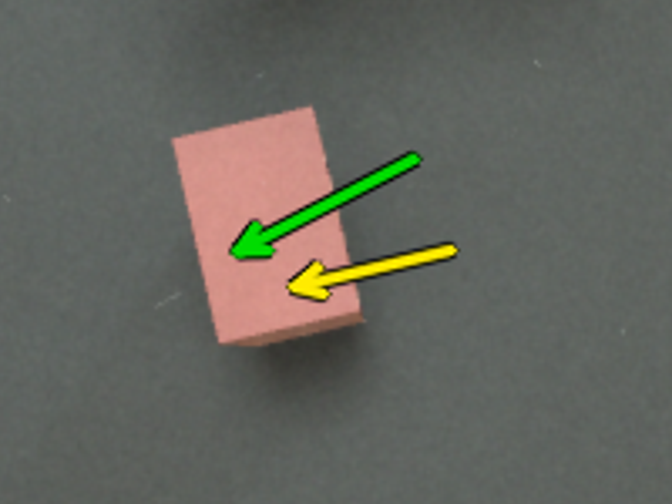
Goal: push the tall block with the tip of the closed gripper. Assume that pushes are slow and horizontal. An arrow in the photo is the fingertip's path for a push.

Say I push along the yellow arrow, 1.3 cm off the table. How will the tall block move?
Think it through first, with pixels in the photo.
The push goes from [451, 250] to [294, 286].
In the photo, it goes mostly left.
The center of mass is at [280, 242]. Projected to the push's height, it's at [289, 252].
The push's line passes below the center of mass.
Pushing left, below the center of mass, turns it clockwise.
Answer: It slides, and turns clockwise by about 30° (seen from above).
